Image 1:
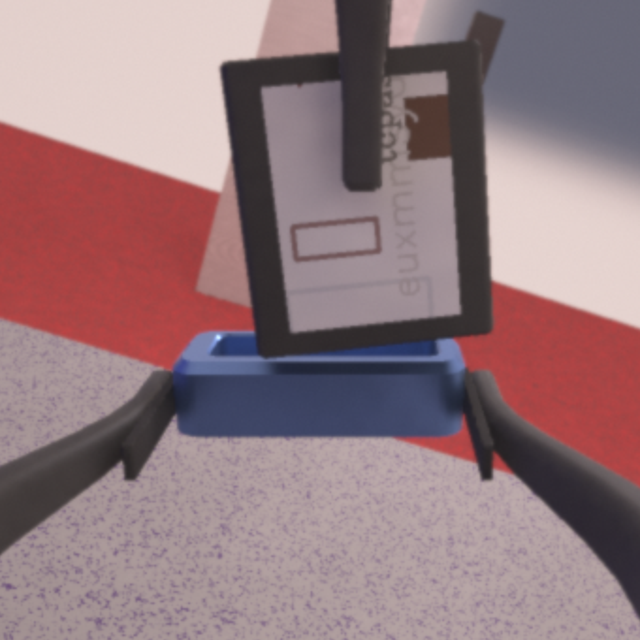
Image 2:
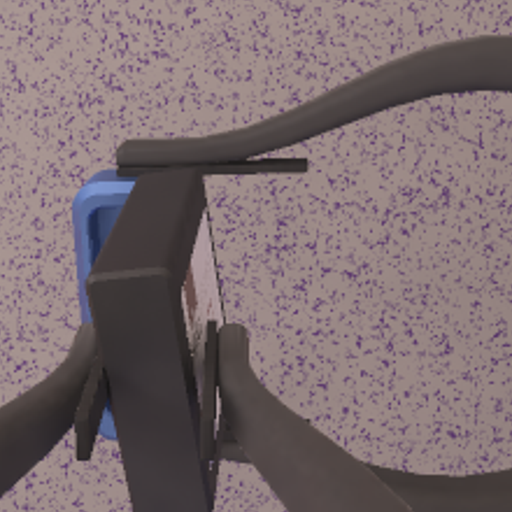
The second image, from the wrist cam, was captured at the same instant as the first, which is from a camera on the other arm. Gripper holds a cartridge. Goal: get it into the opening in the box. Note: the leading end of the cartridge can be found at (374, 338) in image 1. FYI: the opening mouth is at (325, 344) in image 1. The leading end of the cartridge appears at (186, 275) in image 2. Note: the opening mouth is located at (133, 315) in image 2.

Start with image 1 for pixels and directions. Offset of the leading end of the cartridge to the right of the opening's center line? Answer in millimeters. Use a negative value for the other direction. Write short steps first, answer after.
Leading end at (374, 338), opening at (325, 344)
Gap along the axis ≈ 5.3 mm
Pushed straight in, it lands at (374, 363)
Its miss has a component of 49.1 px to the right
Scale that way ≈ 4.73 px/mm
Offset = 49.1 / 4.73 = 10.4 mm
Answer: 10.4
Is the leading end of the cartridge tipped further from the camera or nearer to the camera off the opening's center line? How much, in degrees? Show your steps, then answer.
Leading end at (374, 338)
20 mm back along its center line: (365, 240)
If it were straight, that would be at (374, 240)
The difference has a component of 0.5 px further from the camera
At about 0.94 px/mm, that's 0.5 / 0.94 = 0.5 mm
Its tail end leans asin(0.5 / 20) = 1° that way, so its leading end points nearer to the camera
Answer: nearer, 1 degree
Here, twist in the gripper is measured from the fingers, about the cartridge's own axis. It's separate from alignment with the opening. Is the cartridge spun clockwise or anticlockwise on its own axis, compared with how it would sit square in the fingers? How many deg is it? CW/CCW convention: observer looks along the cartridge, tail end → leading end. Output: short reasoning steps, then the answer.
Across its leading end, its midline runs from (263, 350) to (484, 326)
Square in the fingers, that would run from (265, 346) to (486, 330)
So it's rolled about 8° anticlockwise
Answer: anticlockwise, 8 degrees
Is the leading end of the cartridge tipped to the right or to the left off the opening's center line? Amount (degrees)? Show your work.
Leading end at (374, 338)
20 mm back along its center line: (365, 240)
If it were straight, that would be at (374, 240)
The difference has a component of 8.8 px to the left
At about 5.13 px/mm, that's 8.8 / 5.13 = 1.7 mm
Its tail end leans asin(1.7 / 20) = 5° that way, so its leading end points to the right
Answer: right, 5 degrees
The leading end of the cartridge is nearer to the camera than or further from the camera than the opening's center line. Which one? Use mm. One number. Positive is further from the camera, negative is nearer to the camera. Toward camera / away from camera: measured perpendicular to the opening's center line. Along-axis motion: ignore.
-13.1
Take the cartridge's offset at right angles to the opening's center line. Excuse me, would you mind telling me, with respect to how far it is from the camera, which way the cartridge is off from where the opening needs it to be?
Too near the camera
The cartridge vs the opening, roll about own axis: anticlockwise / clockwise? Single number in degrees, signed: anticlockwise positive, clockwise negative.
6
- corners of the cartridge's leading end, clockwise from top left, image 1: (264, 342), (477, 319), (491, 334), (262, 359)
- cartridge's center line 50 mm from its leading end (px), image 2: (155, 391)
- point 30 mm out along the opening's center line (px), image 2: (111, 369)
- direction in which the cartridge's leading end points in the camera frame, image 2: [0.06, -0.39, 0.92]
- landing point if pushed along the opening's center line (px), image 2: (188, 268)
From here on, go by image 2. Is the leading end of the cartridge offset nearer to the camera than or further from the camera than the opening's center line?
nearer
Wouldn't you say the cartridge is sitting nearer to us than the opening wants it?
Yes
